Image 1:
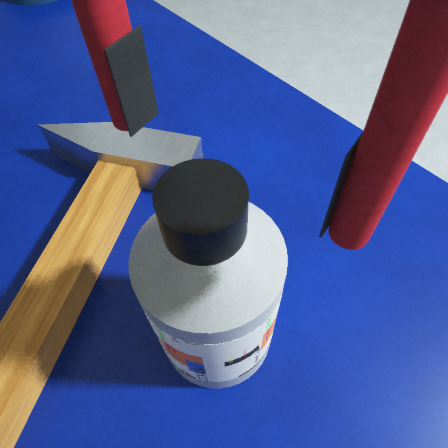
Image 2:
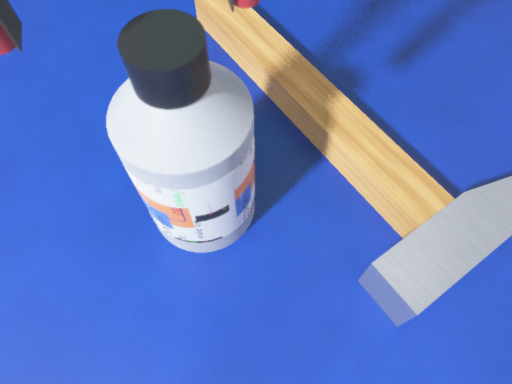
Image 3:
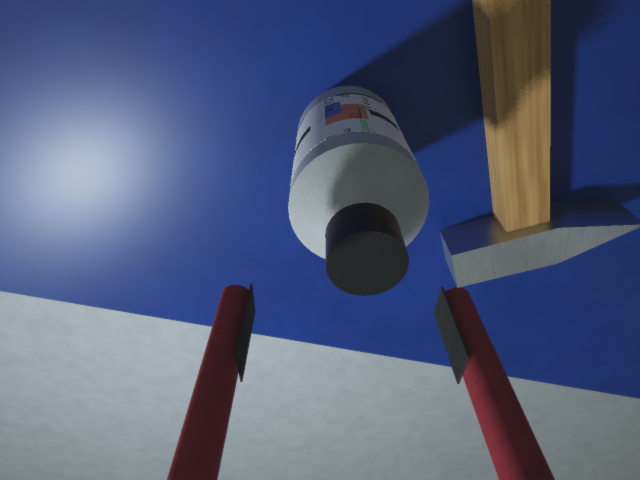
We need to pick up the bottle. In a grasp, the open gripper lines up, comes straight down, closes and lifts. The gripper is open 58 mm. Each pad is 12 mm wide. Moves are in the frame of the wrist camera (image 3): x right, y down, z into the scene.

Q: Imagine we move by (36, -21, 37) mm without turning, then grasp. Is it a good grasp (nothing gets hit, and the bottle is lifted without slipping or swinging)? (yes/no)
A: no

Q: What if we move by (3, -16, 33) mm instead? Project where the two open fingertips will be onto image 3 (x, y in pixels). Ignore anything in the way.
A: (274, 246) and (418, 248)

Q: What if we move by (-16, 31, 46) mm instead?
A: (234, 354) and (367, 355)
